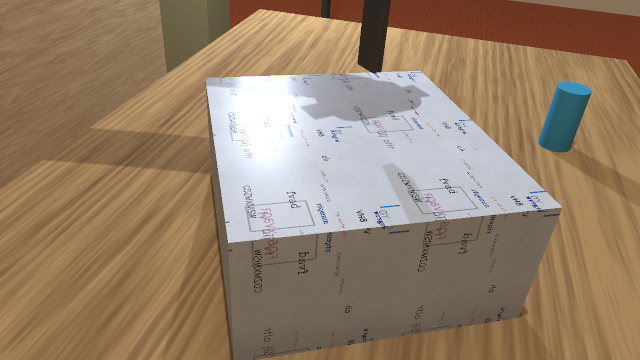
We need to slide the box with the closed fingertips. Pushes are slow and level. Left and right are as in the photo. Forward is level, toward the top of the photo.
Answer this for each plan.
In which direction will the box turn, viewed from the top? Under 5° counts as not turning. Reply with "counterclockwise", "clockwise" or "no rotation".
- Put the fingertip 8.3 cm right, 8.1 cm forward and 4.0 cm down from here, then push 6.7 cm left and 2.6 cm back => counterclockwise
